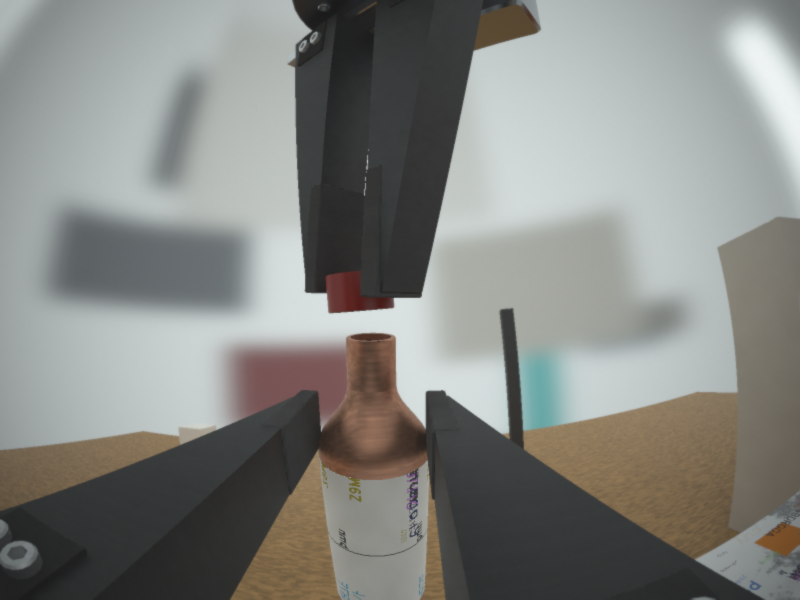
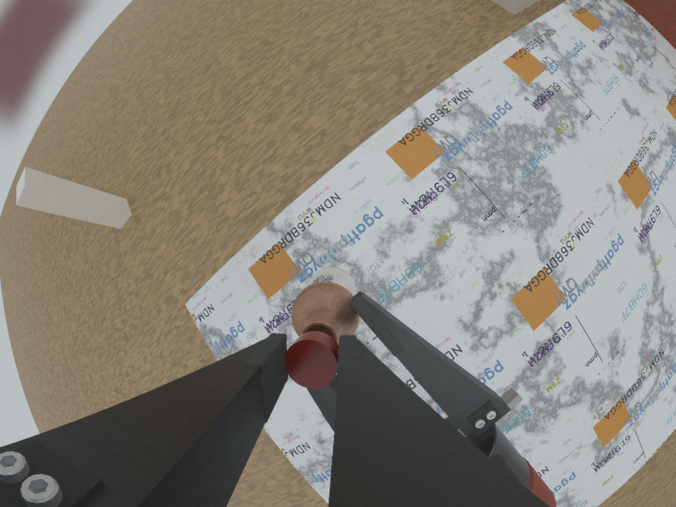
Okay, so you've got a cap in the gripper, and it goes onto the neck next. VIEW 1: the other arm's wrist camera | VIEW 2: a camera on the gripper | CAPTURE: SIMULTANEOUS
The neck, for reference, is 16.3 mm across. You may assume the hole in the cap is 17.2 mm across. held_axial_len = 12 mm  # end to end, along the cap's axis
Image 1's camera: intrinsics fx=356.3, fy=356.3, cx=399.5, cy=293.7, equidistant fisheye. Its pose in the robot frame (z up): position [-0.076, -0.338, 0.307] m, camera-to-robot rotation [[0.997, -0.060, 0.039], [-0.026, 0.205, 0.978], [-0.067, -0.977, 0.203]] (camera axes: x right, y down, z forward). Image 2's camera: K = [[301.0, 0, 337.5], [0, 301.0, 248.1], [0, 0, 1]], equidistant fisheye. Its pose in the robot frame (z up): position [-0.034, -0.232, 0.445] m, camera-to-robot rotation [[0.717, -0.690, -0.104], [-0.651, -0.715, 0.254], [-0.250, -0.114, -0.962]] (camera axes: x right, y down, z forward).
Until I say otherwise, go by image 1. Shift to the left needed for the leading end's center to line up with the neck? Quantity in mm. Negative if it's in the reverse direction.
-3

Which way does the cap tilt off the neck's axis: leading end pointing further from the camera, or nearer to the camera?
Nearer

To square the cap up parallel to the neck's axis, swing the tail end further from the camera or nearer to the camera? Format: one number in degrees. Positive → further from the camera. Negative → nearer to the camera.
-5.7

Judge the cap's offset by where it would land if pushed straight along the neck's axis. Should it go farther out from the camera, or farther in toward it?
Farther out from the camera, 2 mm.

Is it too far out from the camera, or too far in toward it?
Too far in toward the camera, 2 mm.
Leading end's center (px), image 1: [361, 310]
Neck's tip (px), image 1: [370, 336]
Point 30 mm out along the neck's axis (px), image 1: [369, 244]
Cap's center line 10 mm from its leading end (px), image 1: [358, 279]
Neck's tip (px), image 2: [318, 339]
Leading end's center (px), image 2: [316, 354]
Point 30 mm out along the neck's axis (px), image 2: [311, 367]
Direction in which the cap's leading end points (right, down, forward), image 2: [0.15, -0.03, 0.99]
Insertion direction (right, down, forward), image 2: [0.03, -0.05, 1.00]
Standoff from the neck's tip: 9 mm
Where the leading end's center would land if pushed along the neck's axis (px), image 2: [318, 346]
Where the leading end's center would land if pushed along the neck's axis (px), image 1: [362, 338]

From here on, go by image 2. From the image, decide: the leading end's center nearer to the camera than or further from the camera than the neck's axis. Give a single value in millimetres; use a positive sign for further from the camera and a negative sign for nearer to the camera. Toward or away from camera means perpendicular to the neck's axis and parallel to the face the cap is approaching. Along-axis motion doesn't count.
+4

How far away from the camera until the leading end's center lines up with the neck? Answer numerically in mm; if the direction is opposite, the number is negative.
-4
